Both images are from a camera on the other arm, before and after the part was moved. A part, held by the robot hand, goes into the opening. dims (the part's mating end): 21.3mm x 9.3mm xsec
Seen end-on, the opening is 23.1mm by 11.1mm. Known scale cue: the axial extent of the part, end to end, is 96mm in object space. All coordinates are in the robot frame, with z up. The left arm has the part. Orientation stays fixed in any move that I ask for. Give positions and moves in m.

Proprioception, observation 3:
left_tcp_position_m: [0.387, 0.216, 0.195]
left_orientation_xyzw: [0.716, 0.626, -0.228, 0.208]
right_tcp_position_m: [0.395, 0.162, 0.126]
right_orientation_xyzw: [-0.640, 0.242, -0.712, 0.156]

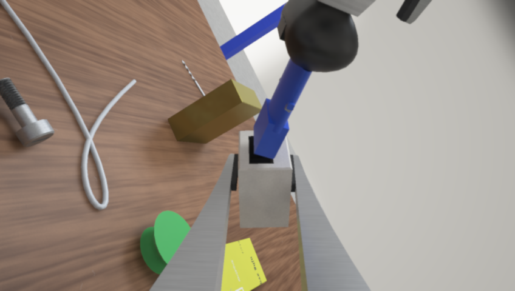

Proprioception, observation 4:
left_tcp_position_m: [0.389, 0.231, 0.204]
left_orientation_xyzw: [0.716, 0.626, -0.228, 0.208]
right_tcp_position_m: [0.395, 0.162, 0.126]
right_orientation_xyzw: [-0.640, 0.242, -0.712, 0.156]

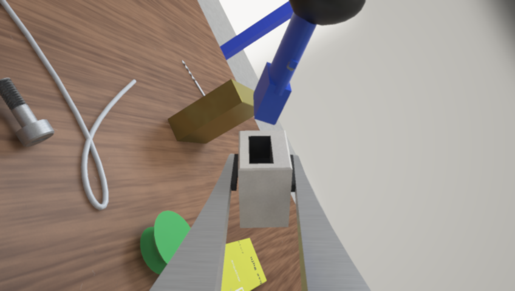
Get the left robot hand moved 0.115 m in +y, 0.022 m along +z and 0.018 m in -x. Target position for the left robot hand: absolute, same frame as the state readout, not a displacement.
[0.371, 0.346, 0.226]
